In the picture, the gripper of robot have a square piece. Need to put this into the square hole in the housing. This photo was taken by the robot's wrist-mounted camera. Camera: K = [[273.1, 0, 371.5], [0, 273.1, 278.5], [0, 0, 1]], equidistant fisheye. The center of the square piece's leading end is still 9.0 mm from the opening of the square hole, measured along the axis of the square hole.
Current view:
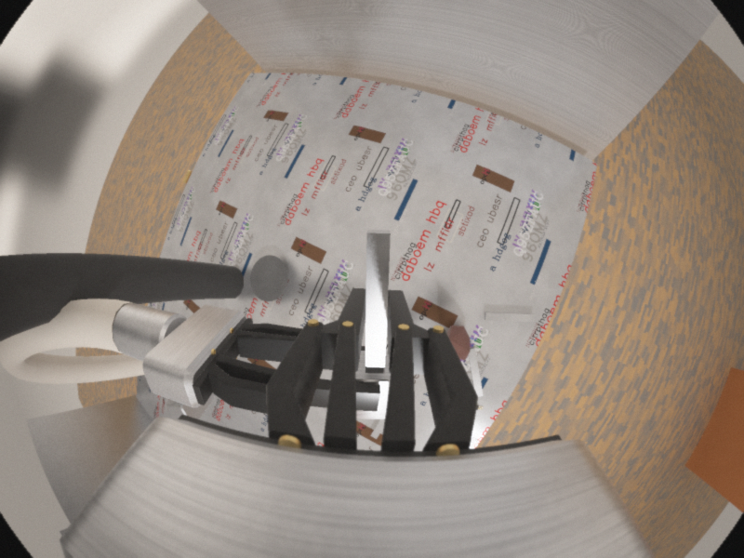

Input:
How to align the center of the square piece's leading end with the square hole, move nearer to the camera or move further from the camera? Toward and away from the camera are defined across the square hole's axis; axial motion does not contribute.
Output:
Further

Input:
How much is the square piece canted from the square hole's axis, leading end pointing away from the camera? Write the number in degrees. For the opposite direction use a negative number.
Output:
0

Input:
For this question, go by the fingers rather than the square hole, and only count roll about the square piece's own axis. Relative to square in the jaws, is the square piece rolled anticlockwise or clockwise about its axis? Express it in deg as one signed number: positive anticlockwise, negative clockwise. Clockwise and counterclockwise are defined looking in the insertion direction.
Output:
0
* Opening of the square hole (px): [374, 367]
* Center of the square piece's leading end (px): [375, 361]
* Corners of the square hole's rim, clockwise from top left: [365, 361], [383, 361], [384, 373], [365, 372]
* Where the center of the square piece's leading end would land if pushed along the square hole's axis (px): [374, 371]
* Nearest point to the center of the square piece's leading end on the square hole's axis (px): [375, 357]
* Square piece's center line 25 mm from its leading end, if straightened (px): [376, 330]
